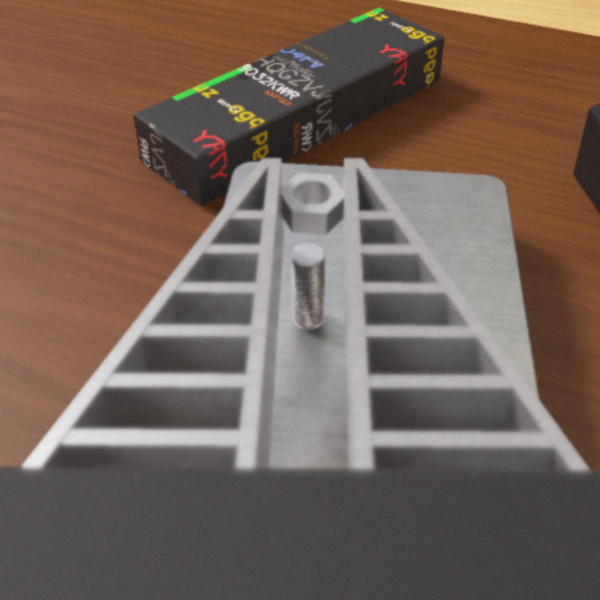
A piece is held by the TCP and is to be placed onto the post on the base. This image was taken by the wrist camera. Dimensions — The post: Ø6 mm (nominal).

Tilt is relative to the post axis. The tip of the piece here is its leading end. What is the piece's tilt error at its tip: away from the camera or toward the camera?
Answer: The tip is off by 3° away from the camera.
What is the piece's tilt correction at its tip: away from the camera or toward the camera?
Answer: The tip needs 3° toward the camera.
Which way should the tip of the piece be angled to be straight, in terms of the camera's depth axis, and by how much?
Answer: Toward the camera, 3°
